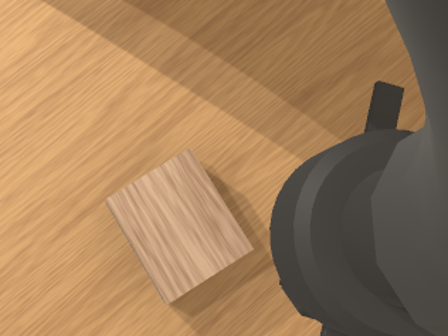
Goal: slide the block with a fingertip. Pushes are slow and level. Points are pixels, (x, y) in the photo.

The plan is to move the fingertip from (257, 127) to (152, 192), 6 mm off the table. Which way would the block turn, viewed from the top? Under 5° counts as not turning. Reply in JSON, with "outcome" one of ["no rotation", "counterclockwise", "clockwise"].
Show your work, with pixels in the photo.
In the photo, it goes mostly left.
The center of mass is at (176, 225).
The push's line passes above the center of mass.
Pushing left, above the center of mass, turns it counterclockwise.
Answer: {"outcome": "counterclockwise"}
